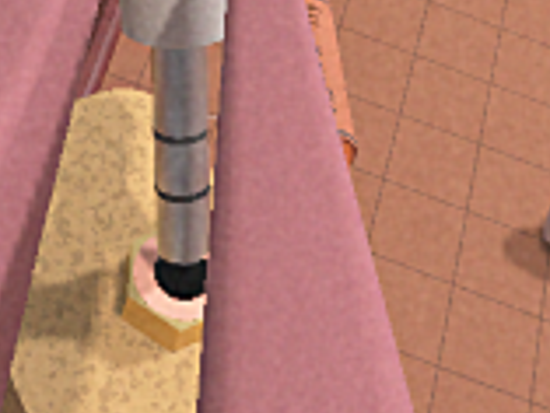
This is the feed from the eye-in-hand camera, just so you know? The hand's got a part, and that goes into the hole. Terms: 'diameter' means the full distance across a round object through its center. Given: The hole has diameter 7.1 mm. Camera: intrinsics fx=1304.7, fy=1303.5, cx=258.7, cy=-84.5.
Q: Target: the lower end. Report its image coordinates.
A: [184, 254]

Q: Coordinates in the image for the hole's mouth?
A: [182, 273]

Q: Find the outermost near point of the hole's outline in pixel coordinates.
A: [173, 298]

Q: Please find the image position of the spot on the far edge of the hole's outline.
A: [191, 249]

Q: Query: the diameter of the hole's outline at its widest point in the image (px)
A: 60

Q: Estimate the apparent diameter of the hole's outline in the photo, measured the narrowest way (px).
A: 52

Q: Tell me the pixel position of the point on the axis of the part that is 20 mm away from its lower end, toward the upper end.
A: [180, 103]

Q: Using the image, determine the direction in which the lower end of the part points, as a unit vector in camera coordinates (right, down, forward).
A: [0.00, 0.94, 0.35]

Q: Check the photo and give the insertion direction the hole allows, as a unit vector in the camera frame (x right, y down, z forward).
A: [-0.24, 0.70, 0.68]

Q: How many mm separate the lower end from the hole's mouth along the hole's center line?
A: 2.9 mm

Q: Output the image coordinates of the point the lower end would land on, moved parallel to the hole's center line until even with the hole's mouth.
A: [179, 266]

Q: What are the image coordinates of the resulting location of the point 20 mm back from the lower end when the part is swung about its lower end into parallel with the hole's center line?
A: [220, 157]

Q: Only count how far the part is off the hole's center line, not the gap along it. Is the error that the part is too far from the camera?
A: Yes

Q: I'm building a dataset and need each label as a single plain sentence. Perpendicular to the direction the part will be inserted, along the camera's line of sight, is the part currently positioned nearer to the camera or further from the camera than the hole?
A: It is positioned further from the camera.

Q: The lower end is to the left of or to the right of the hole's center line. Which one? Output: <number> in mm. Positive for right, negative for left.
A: -0.7

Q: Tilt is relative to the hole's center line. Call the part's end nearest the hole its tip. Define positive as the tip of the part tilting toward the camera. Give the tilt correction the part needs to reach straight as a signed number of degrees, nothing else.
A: -20

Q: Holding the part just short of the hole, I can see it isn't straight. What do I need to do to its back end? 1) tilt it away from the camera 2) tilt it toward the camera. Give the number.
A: 2
